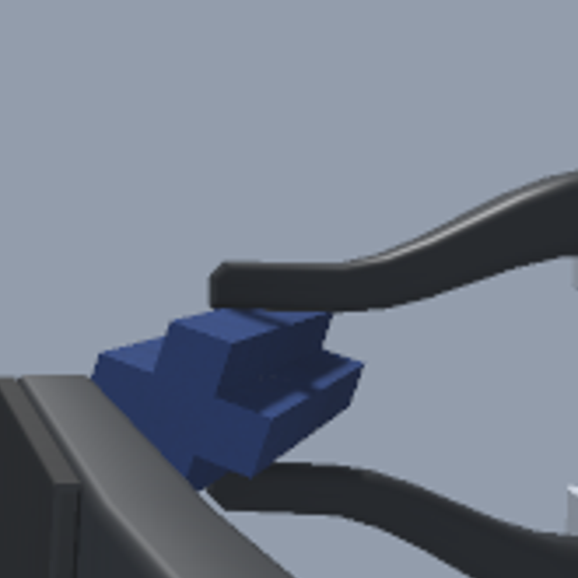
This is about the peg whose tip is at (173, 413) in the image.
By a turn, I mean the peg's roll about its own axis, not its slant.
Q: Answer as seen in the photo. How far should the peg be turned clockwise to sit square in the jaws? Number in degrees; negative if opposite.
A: -16
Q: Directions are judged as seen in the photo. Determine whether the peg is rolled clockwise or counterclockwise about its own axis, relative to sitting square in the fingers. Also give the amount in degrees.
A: 16 degrees clockwise
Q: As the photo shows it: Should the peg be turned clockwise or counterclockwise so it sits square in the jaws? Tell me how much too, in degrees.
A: 16 degrees counterclockwise
